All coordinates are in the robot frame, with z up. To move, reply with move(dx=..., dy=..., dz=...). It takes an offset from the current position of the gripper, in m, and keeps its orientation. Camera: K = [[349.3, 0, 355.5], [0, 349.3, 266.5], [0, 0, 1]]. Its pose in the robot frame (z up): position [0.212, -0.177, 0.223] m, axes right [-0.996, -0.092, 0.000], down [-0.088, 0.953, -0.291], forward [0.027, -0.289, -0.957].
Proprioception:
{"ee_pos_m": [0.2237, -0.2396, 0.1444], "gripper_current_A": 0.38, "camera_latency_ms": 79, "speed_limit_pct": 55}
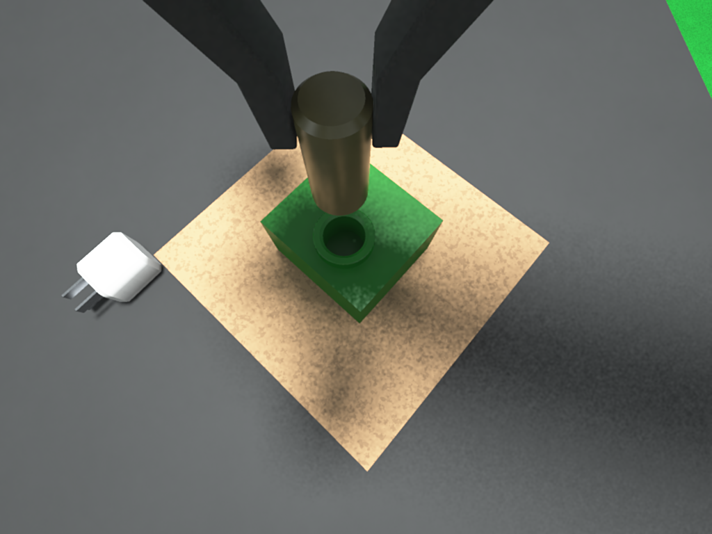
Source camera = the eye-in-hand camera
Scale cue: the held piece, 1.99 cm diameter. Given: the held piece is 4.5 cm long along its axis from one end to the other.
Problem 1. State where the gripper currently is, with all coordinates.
[0.2237, -0.2396, 0.1444]
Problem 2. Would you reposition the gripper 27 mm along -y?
move(dx=0.0000, dy=-0.0270, dz=0.0000)
